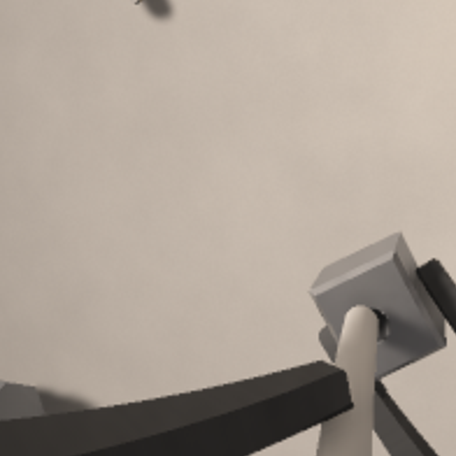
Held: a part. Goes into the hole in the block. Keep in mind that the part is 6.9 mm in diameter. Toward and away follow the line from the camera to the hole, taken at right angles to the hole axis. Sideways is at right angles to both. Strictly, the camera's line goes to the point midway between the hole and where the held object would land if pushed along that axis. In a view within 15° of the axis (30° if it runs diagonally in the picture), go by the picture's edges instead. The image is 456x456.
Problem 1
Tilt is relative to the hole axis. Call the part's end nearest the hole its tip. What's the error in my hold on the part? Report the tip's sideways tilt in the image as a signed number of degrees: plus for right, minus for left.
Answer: -2°

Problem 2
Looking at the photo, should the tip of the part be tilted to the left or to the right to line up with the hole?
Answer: To the right.

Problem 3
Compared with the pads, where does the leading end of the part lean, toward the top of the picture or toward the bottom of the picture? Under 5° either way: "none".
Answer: none

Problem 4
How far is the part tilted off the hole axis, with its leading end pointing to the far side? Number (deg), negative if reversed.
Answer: 3

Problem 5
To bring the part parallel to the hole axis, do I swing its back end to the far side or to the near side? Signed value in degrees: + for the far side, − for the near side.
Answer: 3

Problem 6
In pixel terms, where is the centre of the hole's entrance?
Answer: [372, 326]

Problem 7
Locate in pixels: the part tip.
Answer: [361, 322]

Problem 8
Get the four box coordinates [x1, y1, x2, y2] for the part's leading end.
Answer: [345, 305, 378, 339]

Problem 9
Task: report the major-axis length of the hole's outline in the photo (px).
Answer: 35

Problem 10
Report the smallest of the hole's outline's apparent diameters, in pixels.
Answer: 32

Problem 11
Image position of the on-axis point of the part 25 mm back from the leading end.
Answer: [355, 364]

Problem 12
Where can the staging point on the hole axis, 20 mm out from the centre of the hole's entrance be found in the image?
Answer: [364, 360]

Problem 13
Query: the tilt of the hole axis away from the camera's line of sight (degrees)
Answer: 19

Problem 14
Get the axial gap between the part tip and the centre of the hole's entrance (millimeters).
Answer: 5

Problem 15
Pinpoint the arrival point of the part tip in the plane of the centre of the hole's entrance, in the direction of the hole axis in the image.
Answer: [364, 314]

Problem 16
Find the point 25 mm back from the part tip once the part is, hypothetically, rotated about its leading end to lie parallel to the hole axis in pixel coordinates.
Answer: [348, 369]
